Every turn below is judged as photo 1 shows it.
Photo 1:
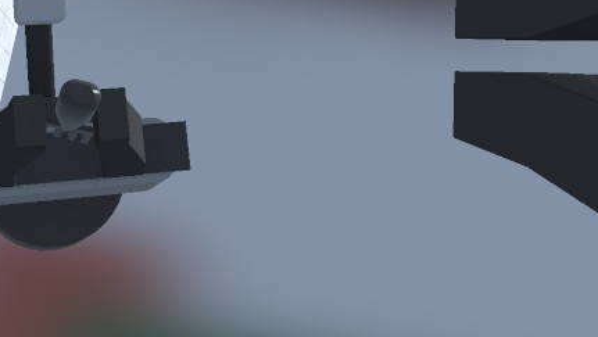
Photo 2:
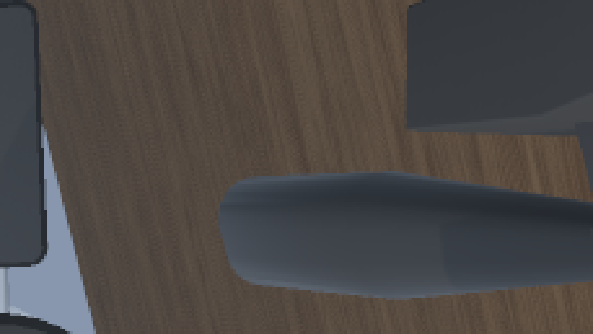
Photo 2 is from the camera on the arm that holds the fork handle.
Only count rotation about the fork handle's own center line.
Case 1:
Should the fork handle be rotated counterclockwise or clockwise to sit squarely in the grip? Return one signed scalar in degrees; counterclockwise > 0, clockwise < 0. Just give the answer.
17

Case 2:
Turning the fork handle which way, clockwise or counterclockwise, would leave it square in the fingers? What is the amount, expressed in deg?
Counterclockwise, 17 degrees
